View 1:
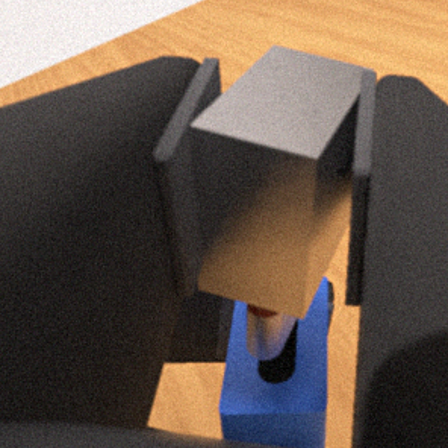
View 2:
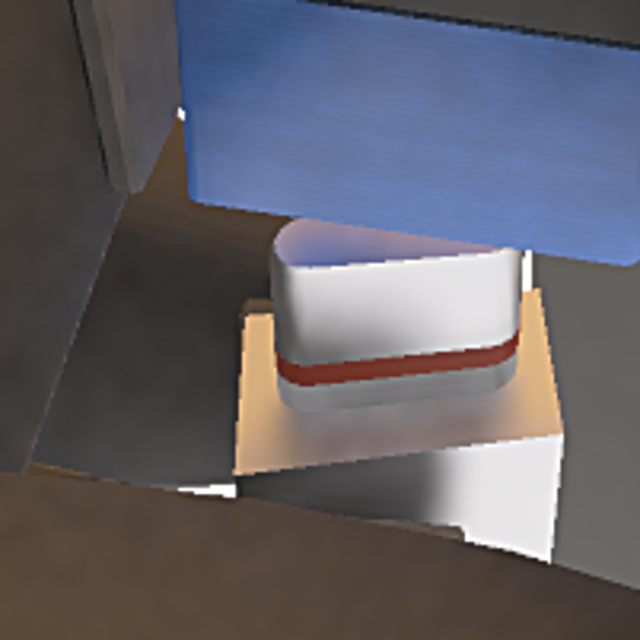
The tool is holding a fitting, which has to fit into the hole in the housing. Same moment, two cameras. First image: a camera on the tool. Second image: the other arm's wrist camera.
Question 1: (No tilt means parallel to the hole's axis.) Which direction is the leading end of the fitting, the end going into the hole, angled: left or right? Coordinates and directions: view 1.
left

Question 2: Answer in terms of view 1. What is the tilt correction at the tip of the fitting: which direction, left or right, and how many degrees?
Right, 3.1°

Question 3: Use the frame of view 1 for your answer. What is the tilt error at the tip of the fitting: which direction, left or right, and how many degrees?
Left, 3.1°

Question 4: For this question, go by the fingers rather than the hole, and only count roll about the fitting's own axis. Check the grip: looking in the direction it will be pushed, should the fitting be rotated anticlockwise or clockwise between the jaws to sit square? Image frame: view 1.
It should be rotated anticlockwise between the jaws.

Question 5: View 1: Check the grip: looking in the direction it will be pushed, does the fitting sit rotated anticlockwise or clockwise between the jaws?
It sits rotated clockwise between the jaws.

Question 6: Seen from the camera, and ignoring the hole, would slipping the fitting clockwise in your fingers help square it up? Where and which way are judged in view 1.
No

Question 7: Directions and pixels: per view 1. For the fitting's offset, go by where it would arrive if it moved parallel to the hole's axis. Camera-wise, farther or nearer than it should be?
Nearer

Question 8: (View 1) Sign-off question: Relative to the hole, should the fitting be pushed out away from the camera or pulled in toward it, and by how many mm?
Out away from the camera, 3 mm

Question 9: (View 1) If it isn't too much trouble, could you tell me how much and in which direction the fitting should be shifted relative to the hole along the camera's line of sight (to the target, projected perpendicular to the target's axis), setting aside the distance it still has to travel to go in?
3 mm away from the camera

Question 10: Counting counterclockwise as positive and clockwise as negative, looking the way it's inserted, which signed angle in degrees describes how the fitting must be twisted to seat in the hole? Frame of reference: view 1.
18.3°
